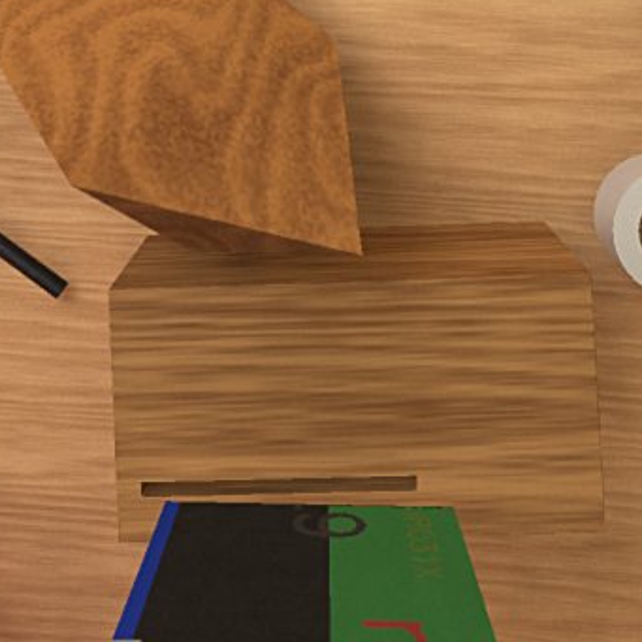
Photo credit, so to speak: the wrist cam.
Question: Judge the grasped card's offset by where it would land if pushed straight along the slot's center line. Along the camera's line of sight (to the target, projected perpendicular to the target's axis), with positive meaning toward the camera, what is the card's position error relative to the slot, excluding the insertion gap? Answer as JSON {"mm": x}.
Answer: {"mm": 5}

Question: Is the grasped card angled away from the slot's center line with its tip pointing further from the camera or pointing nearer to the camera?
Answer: Further

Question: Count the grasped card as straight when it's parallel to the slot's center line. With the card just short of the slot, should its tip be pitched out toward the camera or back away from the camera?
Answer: Out toward the camera

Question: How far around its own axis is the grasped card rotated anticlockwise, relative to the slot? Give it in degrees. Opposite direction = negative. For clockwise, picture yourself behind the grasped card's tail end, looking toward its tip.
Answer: -3

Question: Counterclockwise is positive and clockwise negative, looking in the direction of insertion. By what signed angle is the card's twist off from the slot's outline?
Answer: -3°

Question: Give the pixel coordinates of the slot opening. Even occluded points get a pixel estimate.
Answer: (278, 486)

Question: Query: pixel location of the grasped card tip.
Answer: (308, 506)

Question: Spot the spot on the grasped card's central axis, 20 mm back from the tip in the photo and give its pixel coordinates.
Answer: (306, 566)

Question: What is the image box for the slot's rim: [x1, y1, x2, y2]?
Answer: [141, 475, 417, 497]

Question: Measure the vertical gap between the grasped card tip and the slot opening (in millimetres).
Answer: 13

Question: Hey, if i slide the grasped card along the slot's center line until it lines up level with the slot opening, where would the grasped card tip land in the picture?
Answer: (310, 466)

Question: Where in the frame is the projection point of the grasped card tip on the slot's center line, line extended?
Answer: (274, 527)
